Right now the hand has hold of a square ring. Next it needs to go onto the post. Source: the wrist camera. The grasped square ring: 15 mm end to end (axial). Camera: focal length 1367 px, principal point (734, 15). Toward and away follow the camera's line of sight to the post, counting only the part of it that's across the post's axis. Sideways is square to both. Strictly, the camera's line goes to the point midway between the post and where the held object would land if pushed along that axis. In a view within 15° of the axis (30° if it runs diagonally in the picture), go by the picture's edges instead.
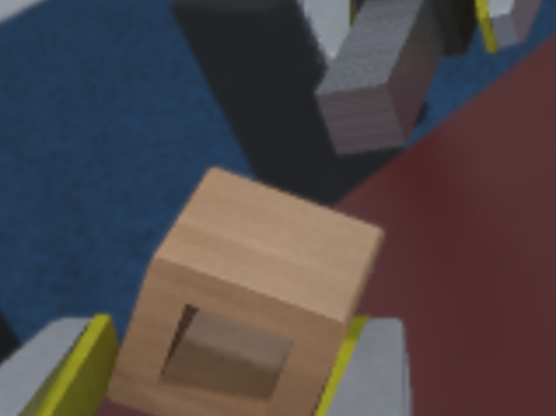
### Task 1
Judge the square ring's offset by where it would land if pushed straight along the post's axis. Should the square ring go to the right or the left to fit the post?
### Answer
It should go to the right.
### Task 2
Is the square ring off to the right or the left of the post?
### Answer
It's off to the left.
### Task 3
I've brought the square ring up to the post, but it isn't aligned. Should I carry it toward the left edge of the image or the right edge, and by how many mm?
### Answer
The right edge, 2 mm
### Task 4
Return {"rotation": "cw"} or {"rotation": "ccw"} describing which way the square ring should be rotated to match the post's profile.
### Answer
{"rotation": "ccw"}
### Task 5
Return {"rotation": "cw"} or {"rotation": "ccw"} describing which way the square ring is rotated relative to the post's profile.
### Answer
{"rotation": "cw"}
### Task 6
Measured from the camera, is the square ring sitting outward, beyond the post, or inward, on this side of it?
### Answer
Outward
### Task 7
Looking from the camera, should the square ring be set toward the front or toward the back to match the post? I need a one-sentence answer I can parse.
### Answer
It should be set toward the front.
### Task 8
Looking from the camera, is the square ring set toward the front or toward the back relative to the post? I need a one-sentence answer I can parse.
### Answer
It is set toward the back.
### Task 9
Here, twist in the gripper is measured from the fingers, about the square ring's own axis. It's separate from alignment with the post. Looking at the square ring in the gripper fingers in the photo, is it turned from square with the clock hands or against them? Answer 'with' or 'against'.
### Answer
with
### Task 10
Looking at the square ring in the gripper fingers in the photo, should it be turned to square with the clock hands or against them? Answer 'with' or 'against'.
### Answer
against
